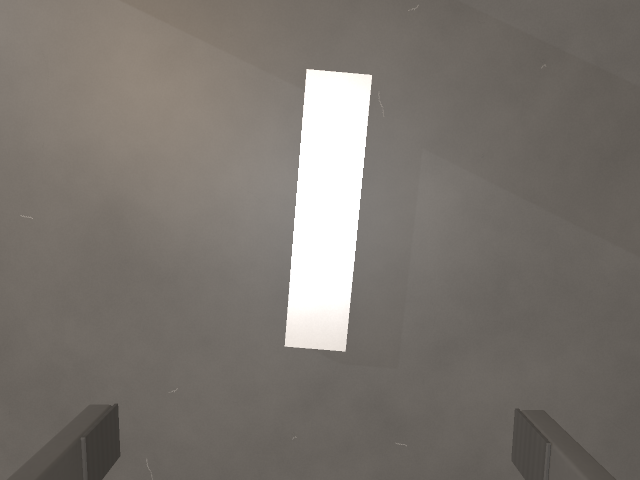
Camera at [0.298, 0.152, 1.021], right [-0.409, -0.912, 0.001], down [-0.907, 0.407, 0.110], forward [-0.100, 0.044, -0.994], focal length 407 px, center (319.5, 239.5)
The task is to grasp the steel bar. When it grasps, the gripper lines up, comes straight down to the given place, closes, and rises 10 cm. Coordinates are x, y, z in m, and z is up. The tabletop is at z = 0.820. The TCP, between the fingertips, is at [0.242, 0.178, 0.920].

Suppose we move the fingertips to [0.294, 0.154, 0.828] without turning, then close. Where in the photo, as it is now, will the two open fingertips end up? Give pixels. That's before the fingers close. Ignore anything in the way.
[210, 203] and [428, 206]

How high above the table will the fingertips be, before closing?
0.008 m

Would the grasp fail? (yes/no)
no

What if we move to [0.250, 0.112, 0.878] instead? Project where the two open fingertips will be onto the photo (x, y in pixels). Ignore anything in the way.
[332, 271] and [620, 275]

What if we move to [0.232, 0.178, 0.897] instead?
[168, 413] and [488, 416]

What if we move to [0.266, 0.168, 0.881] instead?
[170, 293] and [462, 297]

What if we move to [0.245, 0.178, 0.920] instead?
[114, 419] and [508, 423]

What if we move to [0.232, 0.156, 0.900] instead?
[230, 392] and [560, 396]
